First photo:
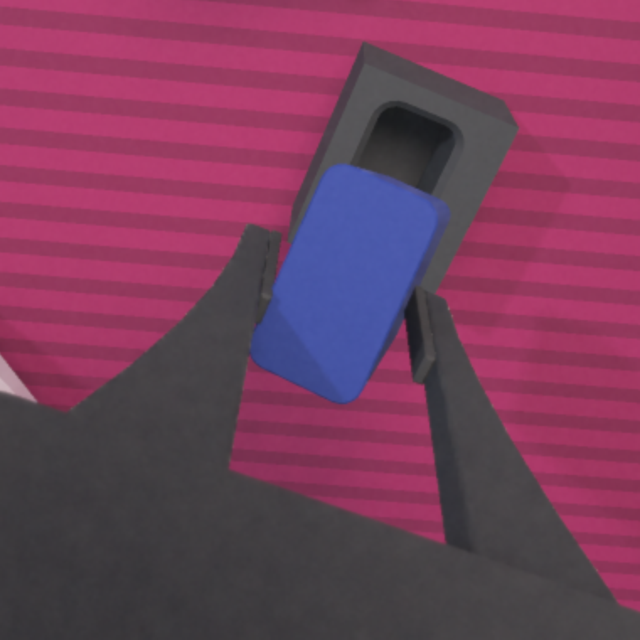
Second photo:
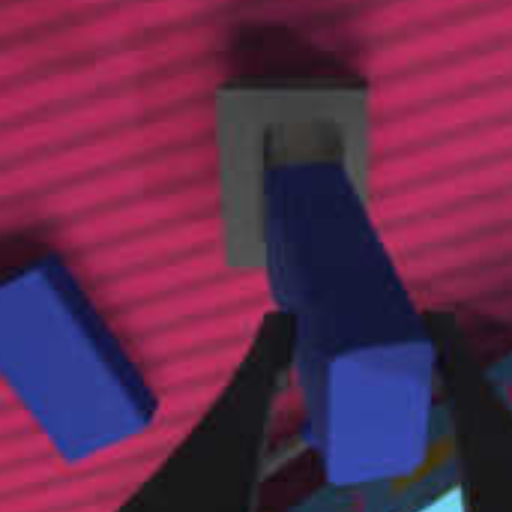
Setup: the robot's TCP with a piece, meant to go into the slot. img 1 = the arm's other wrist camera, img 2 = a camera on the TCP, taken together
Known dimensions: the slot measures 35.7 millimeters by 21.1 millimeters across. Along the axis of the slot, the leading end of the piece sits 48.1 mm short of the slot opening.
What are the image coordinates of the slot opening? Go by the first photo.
(395, 180)
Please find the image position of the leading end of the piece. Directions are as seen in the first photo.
(382, 259)
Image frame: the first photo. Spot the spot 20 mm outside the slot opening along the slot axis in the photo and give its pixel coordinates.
(399, 208)
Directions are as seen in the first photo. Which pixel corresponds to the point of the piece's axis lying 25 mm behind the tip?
(369, 267)
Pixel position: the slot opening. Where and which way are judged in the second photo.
(300, 185)
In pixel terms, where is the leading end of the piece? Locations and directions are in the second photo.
(304, 226)
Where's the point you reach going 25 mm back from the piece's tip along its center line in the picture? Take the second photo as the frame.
(329, 289)
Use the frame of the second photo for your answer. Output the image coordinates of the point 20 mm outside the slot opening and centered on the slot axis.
(295, 204)
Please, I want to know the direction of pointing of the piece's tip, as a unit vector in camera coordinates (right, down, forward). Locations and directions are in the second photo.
[-0.26, -0.59, 0.77]
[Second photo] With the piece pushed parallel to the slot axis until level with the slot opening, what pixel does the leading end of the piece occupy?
(314, 177)
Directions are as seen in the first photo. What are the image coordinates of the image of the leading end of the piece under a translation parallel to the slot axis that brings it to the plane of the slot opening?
(376, 183)
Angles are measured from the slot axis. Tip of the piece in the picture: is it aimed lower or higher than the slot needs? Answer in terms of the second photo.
higher
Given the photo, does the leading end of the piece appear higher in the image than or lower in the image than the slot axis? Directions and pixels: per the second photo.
Higher
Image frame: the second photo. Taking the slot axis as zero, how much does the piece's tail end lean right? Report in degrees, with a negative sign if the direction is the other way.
15
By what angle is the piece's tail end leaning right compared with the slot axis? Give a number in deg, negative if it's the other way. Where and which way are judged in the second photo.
15
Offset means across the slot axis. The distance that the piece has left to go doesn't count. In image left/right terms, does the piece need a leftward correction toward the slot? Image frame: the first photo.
No
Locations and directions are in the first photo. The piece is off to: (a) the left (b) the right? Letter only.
a
